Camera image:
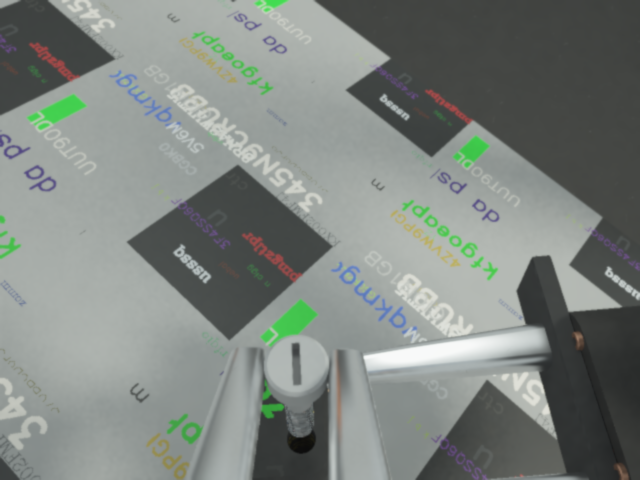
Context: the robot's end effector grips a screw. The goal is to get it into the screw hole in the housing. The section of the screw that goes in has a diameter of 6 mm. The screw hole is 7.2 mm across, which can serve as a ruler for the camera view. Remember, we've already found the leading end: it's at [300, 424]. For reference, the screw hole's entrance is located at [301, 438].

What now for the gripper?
It's lined up and straight, so guide it straight in.
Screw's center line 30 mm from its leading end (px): [297, 378]
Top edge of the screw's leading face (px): [300, 411]
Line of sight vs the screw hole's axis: 15°
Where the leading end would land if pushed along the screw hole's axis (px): [301, 438]
